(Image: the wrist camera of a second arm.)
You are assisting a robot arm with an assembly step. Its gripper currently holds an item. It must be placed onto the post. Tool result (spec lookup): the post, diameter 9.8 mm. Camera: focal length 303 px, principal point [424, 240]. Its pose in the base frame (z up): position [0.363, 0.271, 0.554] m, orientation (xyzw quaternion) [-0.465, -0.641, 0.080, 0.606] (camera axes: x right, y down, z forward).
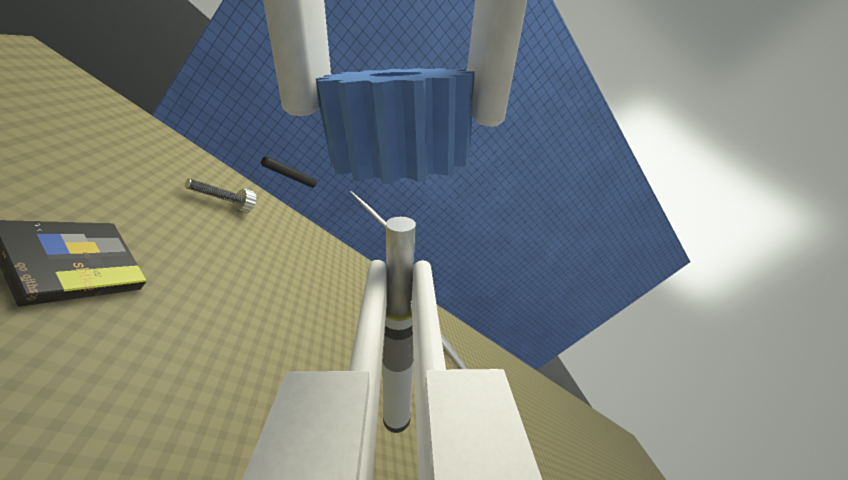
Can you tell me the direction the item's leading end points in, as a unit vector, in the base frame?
[-0.04, 0.74, -0.68]

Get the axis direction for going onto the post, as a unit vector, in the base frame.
[-0.05, 0.67, -0.74]

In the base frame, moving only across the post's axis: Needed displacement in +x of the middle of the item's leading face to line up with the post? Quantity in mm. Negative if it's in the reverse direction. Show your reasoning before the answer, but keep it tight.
Move right ≈ 0.3 mm, along [0.11, 0.74, 0.67]
Move away from the camera ≈ 13.0 mm, along [-0.99, 0.05, 0.11]
x: 0.3 × 0.11 + 13.0 × -0.99 = -12.8 mm
Answer: -12.8

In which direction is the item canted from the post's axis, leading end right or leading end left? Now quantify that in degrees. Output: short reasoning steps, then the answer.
Leading end at [401, 157]
10 mm back along its center line: [398, 114]
If it were straight, that would be at [402, 114]
The difference has a component of 3.8 px left
At about 4.36 px/mm, that's 3.8 / 4.36 = 0.9 mm
Its tail end leans asin(0.9 / 10) = 5° that way, so its leading end points right
Answer: right, 5°

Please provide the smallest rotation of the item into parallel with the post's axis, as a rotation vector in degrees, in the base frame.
[-5, 0, 1]

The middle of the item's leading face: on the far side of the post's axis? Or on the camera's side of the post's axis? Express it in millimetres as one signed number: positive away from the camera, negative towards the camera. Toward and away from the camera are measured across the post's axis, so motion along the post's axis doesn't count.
-13.0

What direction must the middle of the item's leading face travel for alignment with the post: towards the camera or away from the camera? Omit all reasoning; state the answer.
away

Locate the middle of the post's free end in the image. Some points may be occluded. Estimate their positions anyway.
[400, 223]

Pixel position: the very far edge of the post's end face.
[401, 216]

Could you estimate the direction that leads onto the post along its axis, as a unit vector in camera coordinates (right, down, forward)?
[-0.06, 0.84, 0.54]

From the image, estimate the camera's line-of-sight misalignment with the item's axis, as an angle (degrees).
73°

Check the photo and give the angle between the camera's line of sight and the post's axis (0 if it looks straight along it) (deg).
60°

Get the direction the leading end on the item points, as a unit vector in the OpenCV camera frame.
[0.03, 0.84, 0.54]

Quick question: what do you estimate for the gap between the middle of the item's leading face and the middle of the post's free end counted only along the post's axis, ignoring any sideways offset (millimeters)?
26.3 mm

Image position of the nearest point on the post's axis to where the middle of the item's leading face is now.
[402, 143]

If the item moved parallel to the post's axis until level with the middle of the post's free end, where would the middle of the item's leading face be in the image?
[399, 245]
